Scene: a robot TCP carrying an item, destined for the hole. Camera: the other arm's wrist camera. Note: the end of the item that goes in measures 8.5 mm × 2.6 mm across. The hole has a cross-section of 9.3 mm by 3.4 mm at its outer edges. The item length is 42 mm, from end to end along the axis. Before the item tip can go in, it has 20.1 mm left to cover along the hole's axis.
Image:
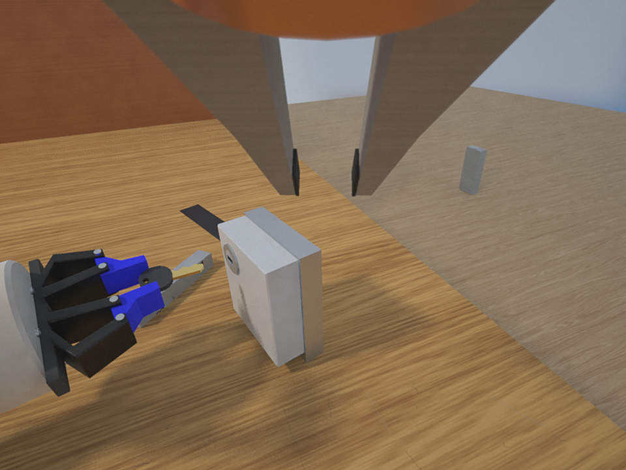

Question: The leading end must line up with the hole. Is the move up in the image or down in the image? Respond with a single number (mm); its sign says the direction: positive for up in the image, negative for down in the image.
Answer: -2.4
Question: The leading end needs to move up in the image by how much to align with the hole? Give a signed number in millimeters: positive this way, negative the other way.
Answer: -2.4
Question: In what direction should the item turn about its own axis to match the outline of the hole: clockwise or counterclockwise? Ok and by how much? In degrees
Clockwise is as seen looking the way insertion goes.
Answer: Unclear from this view: probably between 7 deg clockwise and 32 deg counterclockwise. A closer look or another angle would help.
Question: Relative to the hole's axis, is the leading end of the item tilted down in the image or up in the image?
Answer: down
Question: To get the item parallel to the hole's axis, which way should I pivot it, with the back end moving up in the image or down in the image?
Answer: down
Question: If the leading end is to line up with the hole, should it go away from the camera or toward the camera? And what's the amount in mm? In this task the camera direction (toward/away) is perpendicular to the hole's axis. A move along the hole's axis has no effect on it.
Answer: Hard to tell from this view: somewhere between 7.0 mm toward and 5.0 mm away. I'd look again from closer, or from another side.
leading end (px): (203, 265)
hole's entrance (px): (230, 259)
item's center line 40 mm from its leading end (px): (143, 282)
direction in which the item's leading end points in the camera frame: [0.88, -0.25, 0.39]
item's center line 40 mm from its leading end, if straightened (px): (144, 287)
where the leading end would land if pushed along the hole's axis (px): (229, 256)
